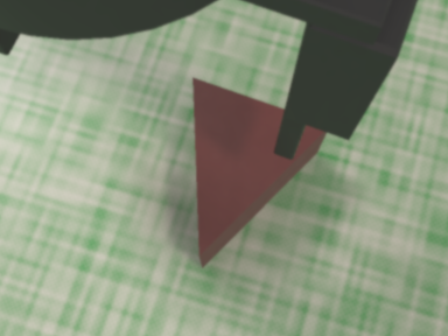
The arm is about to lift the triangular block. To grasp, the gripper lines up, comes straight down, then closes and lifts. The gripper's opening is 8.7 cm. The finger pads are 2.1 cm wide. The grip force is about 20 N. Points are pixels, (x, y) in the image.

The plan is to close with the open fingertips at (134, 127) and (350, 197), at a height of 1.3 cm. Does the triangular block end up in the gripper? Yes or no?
Yes
